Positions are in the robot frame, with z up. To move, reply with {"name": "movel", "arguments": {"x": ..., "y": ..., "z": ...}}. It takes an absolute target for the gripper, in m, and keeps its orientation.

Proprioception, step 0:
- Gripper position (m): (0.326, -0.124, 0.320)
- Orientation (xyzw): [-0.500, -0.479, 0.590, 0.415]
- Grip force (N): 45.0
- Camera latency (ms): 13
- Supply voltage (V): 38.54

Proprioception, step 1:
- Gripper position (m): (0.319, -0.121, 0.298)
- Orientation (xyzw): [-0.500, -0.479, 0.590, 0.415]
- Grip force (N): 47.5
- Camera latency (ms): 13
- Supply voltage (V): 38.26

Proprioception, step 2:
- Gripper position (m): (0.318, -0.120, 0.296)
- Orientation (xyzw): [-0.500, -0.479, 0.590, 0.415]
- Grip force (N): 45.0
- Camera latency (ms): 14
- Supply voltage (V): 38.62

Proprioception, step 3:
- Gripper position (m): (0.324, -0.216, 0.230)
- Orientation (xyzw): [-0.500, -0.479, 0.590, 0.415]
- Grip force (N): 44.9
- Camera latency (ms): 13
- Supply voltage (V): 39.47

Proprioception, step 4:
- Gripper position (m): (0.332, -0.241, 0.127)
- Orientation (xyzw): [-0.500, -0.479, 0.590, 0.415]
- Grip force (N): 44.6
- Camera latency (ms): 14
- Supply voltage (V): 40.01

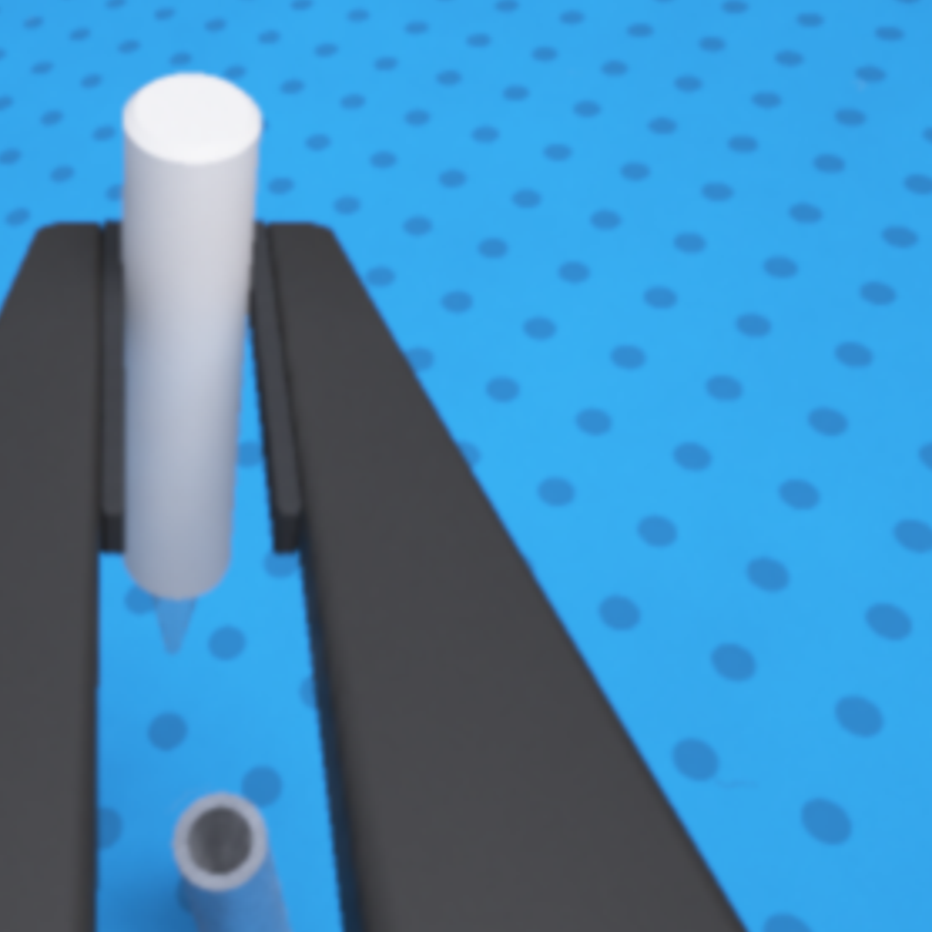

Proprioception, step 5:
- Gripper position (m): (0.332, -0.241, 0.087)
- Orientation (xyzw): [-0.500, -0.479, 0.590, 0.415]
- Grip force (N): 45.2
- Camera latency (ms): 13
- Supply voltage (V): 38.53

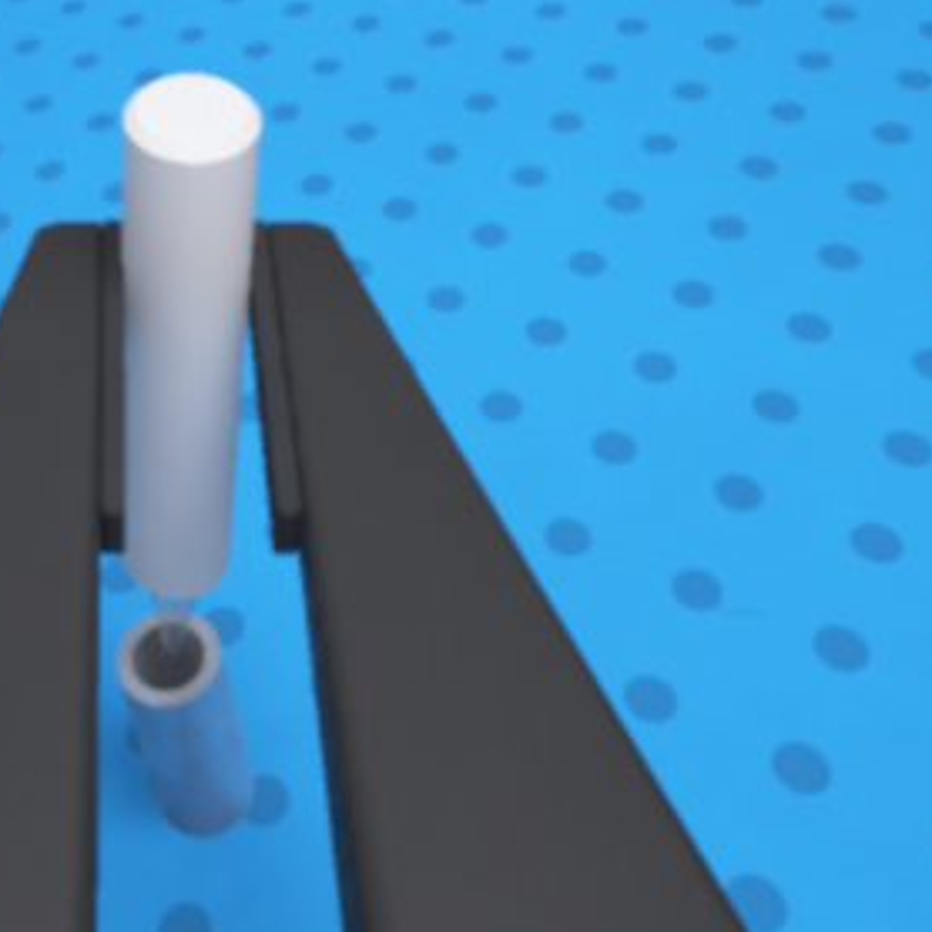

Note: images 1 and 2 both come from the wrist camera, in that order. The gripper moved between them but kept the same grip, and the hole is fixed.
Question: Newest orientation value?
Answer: [-0.500, -0.479, 0.590, 0.415]
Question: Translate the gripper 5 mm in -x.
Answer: {"name": "movel", "arguments": {"x": 0.327, "y": -0.241, "z": 0.087}}
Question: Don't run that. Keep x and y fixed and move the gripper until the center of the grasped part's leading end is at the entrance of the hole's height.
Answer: {"name": "movel", "arguments": {"x": 0.332, "y": -0.241, "z": 0.085}}
